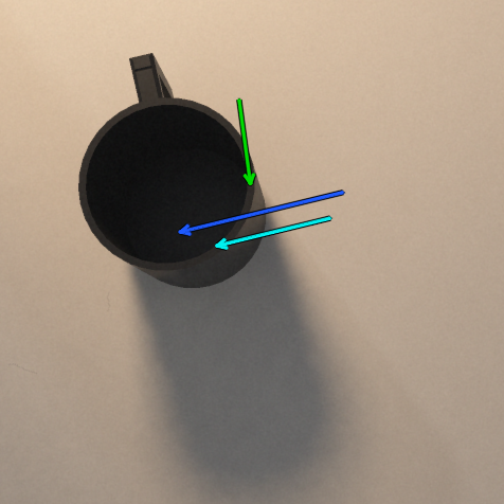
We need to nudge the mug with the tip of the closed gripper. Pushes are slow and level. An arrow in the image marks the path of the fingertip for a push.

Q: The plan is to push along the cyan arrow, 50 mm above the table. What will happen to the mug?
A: It slides, and turns clockwise by about 35° (seen from above).
